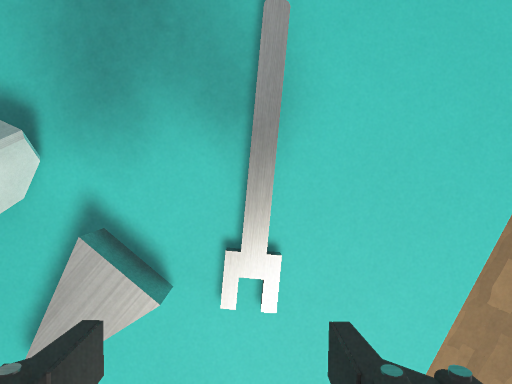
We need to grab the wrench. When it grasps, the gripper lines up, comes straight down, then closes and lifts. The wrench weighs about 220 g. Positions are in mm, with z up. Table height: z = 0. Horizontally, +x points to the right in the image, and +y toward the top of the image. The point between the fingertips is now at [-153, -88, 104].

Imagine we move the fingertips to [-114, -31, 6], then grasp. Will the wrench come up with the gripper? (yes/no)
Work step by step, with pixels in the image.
Open fingertips: [238, 170] and [355, 171]
Their height above the table: 6 mm
Way in: clear.
The fingers overlap it by 3 mm from their tips.
Width at the pads: 15 mm
Once gripped, the pads press on it head-on.
Weight: about 220 g
Center of mass: [261, 172], 2 mm horizontally from the middle of where it's gripped
The pads can hold that.
Answer: yes

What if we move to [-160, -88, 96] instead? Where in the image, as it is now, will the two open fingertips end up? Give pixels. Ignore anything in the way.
[93, 335] and [300, 336]

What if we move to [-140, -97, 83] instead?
[163, 343] and [349, 344]

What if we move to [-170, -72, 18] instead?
[139, 242] and [263, 243]

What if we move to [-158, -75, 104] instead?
[85, 309] and [310, 310]

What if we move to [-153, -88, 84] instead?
[127, 320] and [315, 321]
